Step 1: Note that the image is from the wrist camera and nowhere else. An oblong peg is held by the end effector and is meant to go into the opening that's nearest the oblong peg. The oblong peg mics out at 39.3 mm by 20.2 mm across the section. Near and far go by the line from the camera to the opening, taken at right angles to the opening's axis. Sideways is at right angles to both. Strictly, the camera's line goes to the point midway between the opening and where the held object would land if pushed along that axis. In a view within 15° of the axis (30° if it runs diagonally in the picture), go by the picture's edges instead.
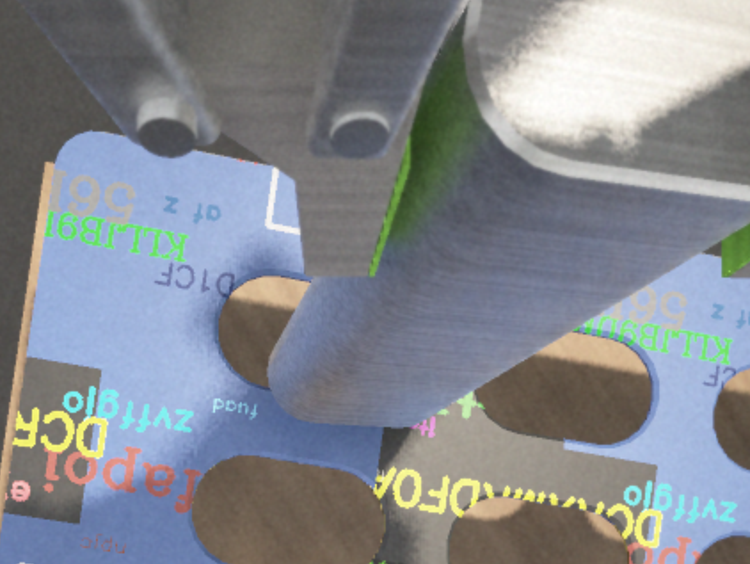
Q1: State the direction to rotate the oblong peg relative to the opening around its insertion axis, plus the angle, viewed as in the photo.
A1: clockwise, 8°
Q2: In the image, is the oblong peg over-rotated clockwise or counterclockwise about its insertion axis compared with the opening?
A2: counterclockwise
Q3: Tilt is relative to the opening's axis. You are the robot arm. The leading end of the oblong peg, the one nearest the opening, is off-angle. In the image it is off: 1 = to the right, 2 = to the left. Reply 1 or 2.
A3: 2
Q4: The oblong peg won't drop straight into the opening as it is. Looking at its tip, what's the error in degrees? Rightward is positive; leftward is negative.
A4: -5°
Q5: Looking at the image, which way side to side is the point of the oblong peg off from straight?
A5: Left
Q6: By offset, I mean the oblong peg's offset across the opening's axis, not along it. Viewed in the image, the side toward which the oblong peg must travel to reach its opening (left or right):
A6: Left
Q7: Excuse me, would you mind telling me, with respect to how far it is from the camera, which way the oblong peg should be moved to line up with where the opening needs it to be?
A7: Farther from the camera
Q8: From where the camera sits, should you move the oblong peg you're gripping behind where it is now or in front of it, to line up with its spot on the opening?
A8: Behind
